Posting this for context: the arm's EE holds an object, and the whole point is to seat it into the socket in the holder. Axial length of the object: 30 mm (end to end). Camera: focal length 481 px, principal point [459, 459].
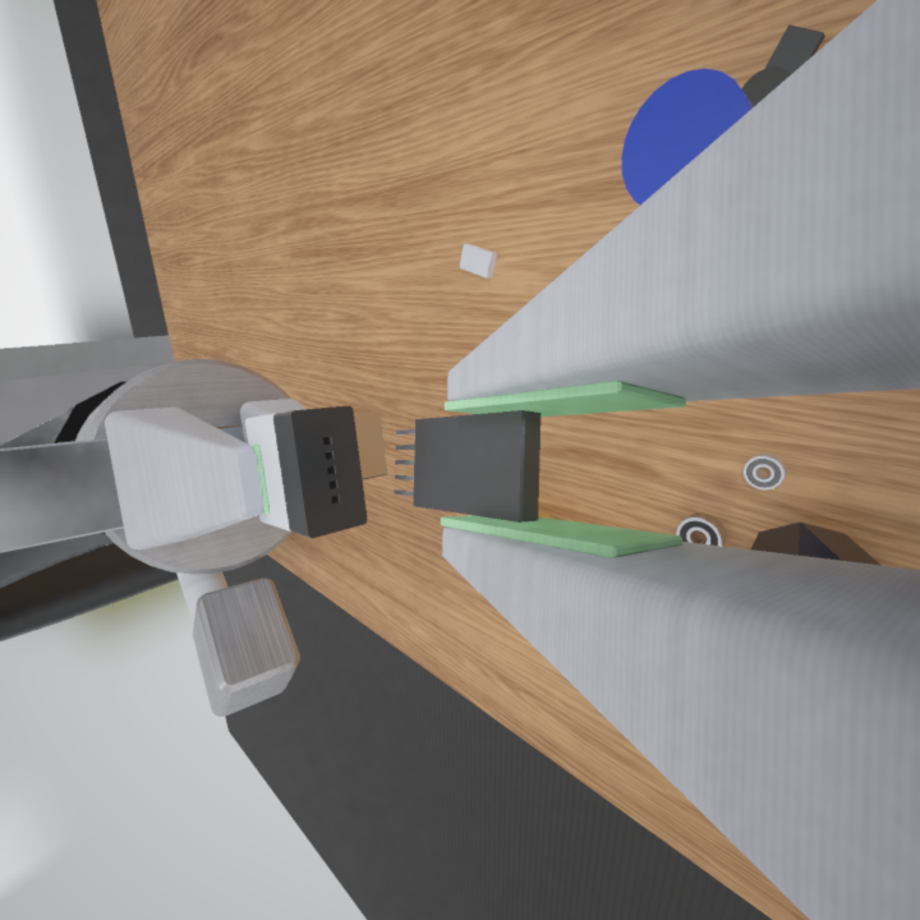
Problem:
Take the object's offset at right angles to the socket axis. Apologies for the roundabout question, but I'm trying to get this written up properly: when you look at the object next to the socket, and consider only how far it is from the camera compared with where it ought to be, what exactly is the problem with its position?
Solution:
It's too far from the camera
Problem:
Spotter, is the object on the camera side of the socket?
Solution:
No
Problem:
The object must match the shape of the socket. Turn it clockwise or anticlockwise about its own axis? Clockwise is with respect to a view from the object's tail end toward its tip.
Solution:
anticlockwise
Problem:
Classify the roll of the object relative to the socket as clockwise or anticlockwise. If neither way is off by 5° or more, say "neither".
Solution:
clockwise
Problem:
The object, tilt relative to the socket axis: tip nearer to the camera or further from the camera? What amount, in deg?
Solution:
0.0°
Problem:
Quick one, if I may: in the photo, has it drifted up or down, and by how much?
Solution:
Up, 2 mm
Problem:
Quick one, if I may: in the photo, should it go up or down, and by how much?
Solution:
Down, 2 mm
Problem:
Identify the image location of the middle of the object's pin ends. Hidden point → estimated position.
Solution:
[397, 462]
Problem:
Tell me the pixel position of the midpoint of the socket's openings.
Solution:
[331, 470]
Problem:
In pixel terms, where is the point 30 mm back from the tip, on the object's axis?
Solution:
[529, 466]
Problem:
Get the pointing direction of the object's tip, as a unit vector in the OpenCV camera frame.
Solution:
[-0.65, -0.01, 0.76]
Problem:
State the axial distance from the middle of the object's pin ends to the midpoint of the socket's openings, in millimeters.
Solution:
7 mm
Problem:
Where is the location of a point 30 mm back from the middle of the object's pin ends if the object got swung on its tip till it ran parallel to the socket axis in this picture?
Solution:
[529, 466]
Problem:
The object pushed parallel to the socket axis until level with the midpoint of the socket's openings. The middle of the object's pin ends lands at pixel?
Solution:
[376, 461]
